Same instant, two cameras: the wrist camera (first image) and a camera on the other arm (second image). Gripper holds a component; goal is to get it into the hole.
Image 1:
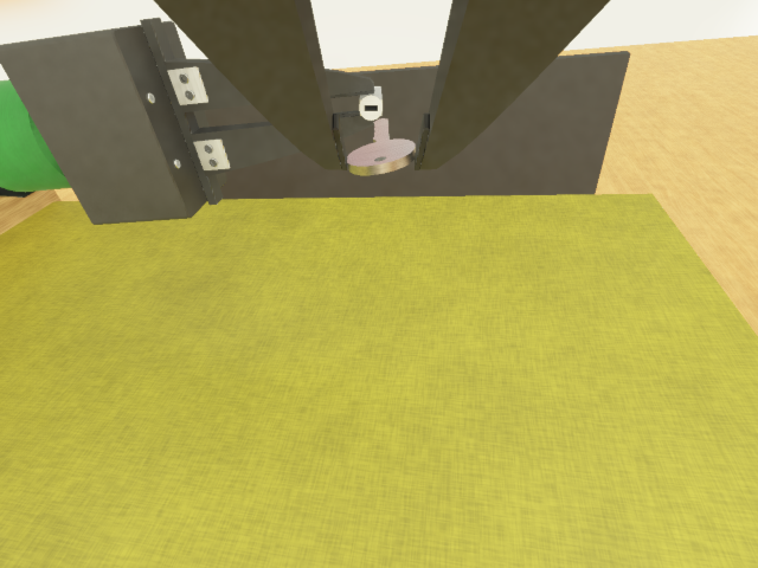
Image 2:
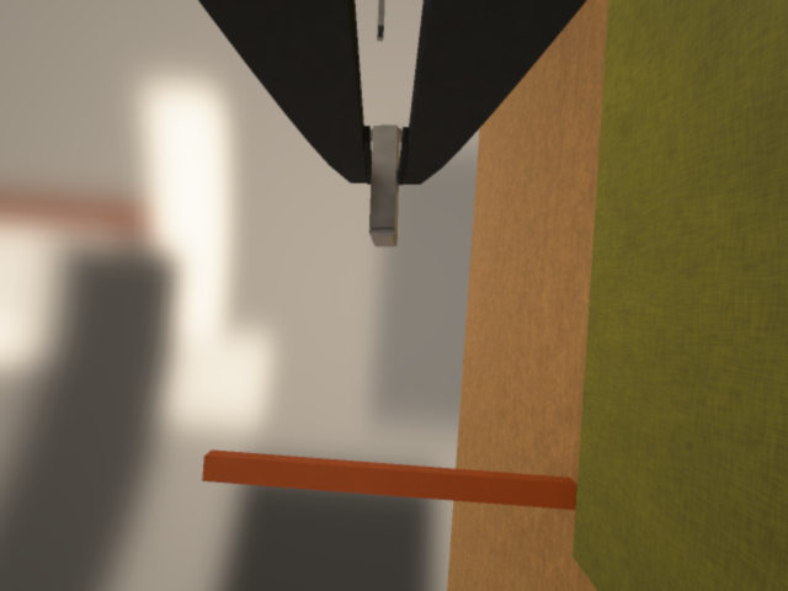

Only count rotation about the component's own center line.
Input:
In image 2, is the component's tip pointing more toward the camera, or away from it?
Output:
toward
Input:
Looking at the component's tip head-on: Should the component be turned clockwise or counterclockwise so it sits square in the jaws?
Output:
counterclockwise
